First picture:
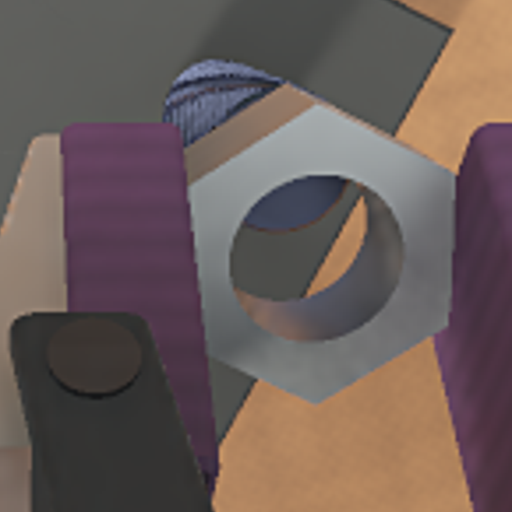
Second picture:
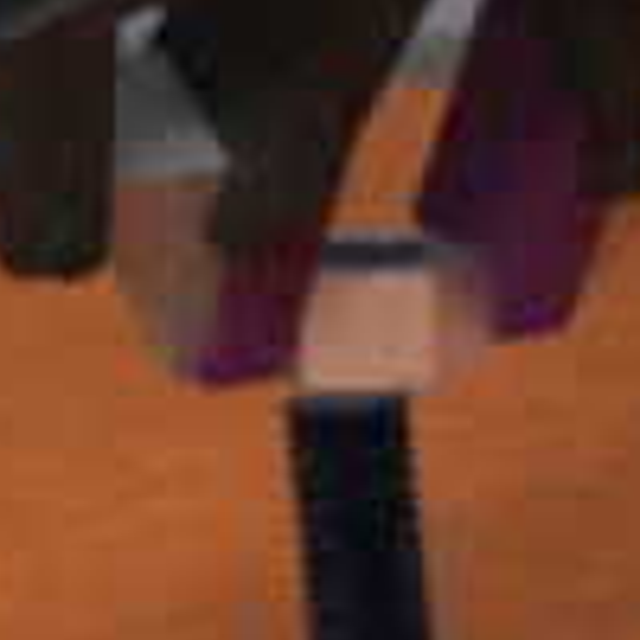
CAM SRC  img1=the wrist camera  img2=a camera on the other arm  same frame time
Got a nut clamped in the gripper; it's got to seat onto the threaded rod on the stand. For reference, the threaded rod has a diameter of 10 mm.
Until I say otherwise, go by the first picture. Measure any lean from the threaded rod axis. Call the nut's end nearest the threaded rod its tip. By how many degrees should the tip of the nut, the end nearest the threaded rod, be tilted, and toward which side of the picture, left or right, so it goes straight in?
3° to the right

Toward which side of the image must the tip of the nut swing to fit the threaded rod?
Right

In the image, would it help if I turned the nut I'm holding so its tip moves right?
Yes

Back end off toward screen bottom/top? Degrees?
Toward screen bottom, 5°

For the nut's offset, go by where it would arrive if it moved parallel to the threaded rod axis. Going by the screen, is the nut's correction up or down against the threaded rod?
The correction is up on the screen.

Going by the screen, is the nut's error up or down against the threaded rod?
The error is down on the screen.

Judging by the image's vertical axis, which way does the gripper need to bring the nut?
Up
